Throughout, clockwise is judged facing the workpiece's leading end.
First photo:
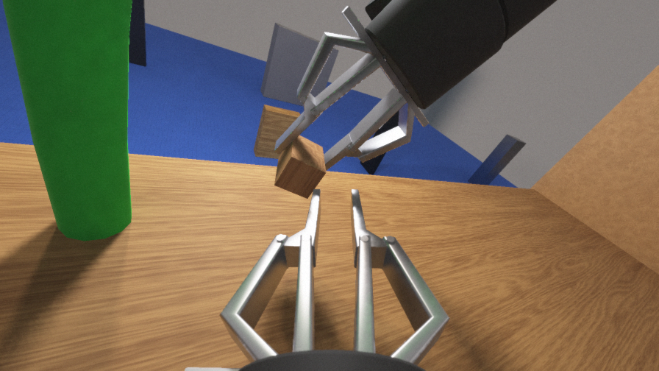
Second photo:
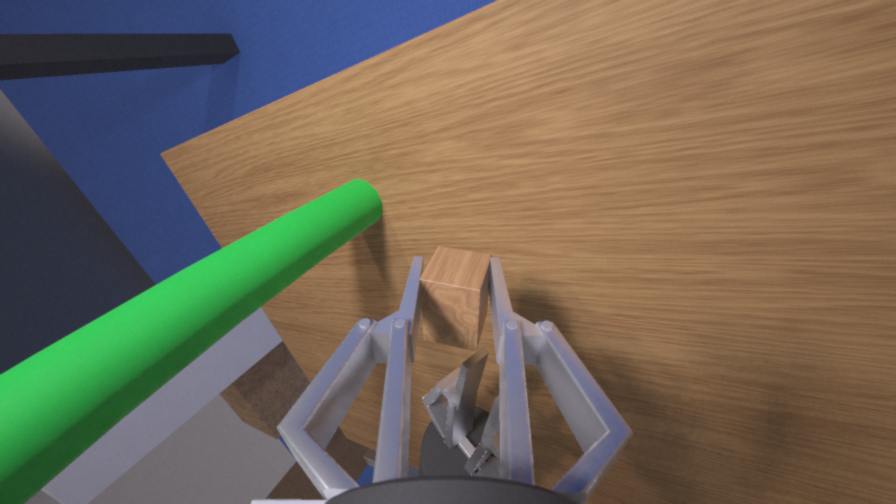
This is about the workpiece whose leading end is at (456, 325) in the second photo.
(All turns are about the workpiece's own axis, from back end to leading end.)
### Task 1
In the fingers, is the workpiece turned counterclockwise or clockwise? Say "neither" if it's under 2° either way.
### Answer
counterclockwise

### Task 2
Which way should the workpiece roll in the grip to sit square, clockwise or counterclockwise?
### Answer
clockwise
